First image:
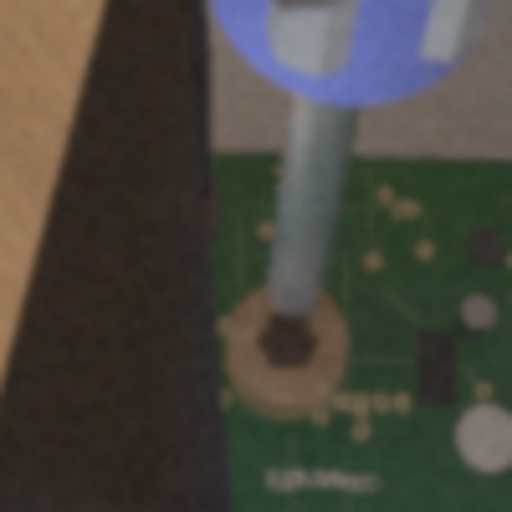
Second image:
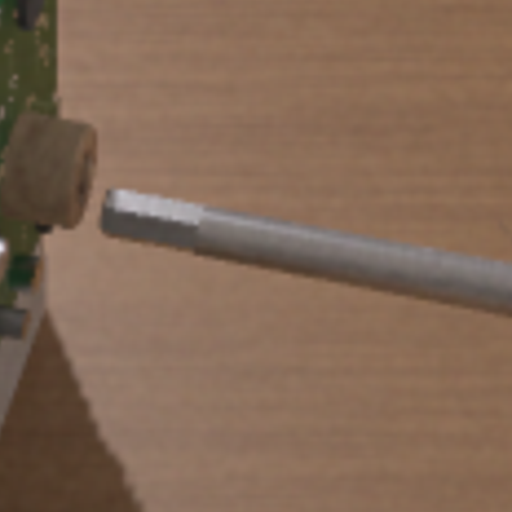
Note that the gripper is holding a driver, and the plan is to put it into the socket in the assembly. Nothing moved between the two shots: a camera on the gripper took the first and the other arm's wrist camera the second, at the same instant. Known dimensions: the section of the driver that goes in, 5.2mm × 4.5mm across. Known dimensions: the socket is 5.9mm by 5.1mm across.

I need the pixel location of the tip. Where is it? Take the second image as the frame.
(104, 211)
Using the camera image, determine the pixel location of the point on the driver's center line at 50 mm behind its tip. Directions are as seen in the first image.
(324, 114)
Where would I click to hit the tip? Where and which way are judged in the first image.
(295, 290)
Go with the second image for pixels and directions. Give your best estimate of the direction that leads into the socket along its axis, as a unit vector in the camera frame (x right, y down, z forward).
[-0.95, -0.18, 0.26]
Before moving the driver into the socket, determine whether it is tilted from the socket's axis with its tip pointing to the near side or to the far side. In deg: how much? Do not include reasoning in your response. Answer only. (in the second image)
near side, 0.4°
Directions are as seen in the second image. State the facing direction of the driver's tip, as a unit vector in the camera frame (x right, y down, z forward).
[-0.95, -0.18, 0.25]
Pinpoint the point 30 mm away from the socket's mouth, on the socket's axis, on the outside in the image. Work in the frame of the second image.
(383, 233)
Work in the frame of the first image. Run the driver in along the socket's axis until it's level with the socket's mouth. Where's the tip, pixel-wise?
(293, 296)
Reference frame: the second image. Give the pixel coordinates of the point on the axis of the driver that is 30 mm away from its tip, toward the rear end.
(400, 269)
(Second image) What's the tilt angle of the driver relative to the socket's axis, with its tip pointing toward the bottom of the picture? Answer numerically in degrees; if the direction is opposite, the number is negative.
0.0
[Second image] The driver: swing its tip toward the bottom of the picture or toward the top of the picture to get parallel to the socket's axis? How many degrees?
0.0°
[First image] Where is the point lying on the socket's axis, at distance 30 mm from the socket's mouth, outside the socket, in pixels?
(305, 250)
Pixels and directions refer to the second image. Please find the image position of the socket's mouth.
(84, 177)
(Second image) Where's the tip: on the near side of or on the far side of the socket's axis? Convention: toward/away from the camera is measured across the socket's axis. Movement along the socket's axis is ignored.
far side
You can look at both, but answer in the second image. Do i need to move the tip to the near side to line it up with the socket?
yes
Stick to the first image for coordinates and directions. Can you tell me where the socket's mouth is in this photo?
(288, 339)
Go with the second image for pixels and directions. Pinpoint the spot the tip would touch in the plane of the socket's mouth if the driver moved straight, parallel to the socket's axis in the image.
(83, 207)
